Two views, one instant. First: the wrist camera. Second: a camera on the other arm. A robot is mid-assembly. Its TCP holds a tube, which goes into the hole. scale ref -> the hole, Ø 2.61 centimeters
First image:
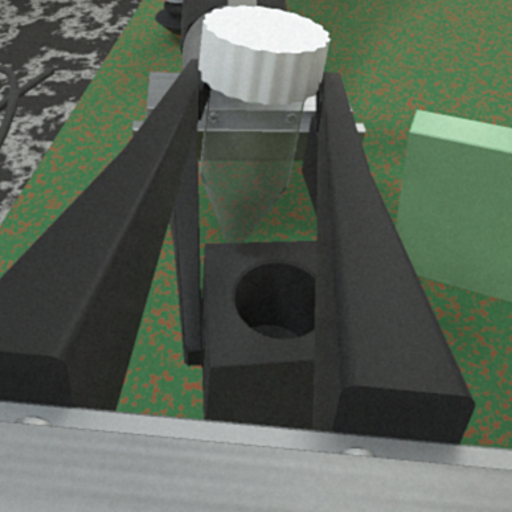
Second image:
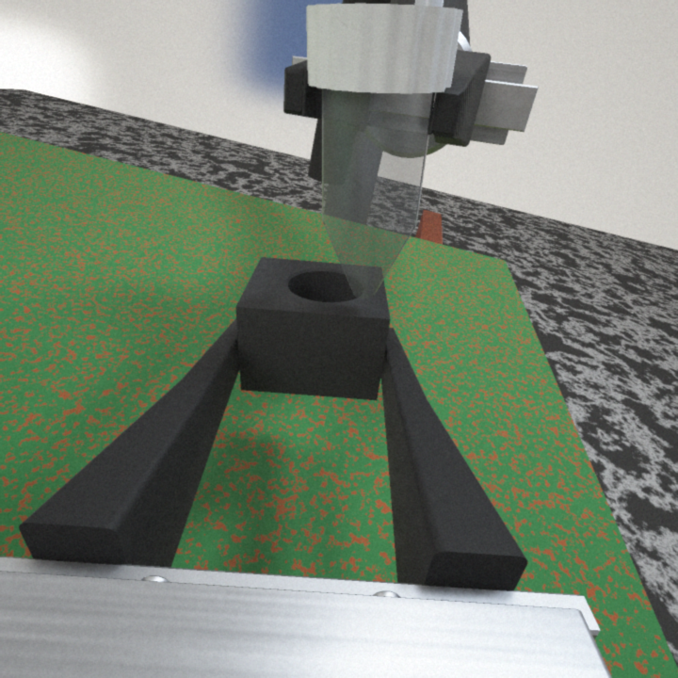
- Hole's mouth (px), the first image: (280, 296)
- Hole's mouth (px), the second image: (326, 283)
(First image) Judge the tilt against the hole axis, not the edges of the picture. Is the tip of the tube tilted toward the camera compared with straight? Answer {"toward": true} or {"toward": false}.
{"toward": true}
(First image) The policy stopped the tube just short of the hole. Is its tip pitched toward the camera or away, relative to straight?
Its tip is pitched toward the camera.
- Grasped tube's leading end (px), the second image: (364, 293)
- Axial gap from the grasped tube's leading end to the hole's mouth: 5.8 mm
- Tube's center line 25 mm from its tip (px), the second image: (369, 211)
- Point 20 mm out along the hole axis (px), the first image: (289, 245)
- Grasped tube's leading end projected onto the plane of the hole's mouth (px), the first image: (234, 251)
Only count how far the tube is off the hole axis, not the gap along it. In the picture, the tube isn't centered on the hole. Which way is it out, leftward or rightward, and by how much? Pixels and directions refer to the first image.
Leftward, 15.3 mm
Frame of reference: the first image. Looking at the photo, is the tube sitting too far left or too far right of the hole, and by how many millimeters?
Too far left, 15.3 mm
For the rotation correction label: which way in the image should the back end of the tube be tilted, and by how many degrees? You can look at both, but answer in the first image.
Left, 2°
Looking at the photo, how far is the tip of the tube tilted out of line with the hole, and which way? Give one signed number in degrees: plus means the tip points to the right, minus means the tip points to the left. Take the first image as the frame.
-2°
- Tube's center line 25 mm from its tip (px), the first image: (246, 167)
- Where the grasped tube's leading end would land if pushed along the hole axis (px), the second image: (361, 310)
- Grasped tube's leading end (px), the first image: (235, 237)
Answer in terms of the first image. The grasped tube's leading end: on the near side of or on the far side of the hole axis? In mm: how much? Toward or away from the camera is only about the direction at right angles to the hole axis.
14.6 mm to the far side
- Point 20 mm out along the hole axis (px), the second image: (330, 226)
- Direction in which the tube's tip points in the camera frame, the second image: [-0.02, 0.81, 0.59]
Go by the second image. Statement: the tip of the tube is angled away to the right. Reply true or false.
true
